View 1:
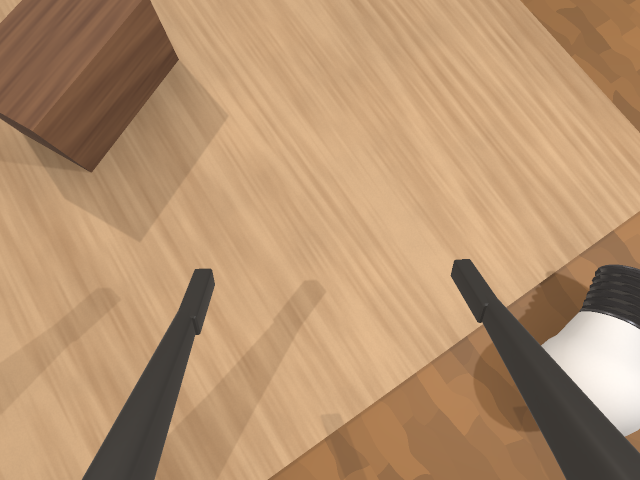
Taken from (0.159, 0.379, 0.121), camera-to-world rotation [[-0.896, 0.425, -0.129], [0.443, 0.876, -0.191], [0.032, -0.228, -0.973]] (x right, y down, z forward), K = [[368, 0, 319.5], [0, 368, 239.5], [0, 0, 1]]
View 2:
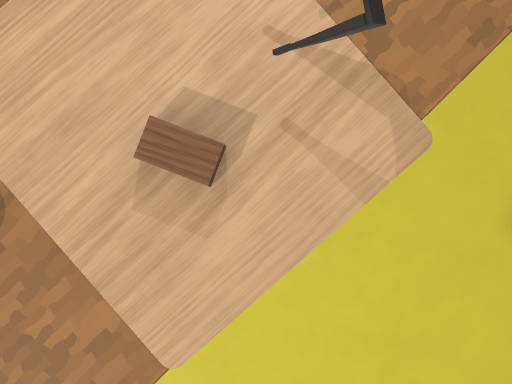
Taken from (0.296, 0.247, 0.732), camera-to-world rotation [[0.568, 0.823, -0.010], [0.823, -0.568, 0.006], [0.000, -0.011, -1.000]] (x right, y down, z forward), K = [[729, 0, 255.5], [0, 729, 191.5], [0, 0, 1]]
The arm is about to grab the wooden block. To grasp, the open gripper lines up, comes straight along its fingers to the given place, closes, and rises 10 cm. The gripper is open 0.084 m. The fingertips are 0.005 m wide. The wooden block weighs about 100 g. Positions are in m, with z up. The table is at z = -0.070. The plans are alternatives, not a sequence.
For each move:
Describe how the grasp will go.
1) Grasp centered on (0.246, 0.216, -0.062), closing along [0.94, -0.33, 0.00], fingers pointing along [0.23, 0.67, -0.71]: A finger hits the wooden block on the way in.
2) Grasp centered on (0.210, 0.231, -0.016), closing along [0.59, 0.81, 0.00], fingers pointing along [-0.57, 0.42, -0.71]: The fingers miss it, and close on air.
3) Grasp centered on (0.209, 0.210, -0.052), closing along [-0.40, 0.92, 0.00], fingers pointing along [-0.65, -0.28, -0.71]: It's held firmly, and lifts cleanly.
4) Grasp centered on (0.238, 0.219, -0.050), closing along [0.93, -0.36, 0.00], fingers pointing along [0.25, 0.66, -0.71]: A finger hits the wooden block on the way in.
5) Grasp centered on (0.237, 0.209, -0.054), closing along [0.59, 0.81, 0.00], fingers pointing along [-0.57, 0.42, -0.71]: It slips out as the fingers close.
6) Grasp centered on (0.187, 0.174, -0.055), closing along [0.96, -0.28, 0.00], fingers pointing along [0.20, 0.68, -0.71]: It slips out as the fingers close.
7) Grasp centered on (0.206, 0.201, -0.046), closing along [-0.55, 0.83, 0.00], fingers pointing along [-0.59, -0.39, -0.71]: It's held firmly, and lifts cleanly.
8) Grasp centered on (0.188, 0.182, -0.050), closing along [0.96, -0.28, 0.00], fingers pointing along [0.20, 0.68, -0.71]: It slips out as the fingers close.
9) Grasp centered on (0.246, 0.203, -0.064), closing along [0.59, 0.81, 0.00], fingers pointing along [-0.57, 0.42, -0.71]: A finger catches its edge, and pushes it aside.
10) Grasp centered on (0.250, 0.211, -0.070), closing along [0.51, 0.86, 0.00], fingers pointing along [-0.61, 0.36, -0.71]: A finger hits the table on the way in.
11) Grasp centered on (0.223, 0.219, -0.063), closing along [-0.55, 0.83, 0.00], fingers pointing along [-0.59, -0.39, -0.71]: It's held firmly, and lifts cleanly.
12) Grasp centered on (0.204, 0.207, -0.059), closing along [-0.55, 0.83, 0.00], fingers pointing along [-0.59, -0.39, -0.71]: It's held firmly, and lifts cleanly.
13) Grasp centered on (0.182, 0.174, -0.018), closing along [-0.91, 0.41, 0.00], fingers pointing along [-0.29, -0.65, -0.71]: The fingers miss it, and close on air.
